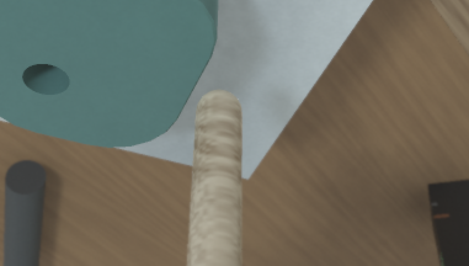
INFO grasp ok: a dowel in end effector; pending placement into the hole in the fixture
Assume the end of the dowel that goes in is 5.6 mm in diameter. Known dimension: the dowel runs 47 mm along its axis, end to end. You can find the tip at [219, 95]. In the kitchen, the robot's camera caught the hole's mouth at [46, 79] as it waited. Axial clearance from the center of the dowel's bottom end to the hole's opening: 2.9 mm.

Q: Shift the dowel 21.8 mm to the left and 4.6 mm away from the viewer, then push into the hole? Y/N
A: Yes. It's already straight, so go ahead.
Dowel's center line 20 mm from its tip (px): [214, 244]
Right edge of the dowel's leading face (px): [229, 96]
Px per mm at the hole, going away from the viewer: 5.1
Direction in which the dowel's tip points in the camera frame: [0.01, -0.65, 0.76]
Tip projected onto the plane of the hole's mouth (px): [220, 77]
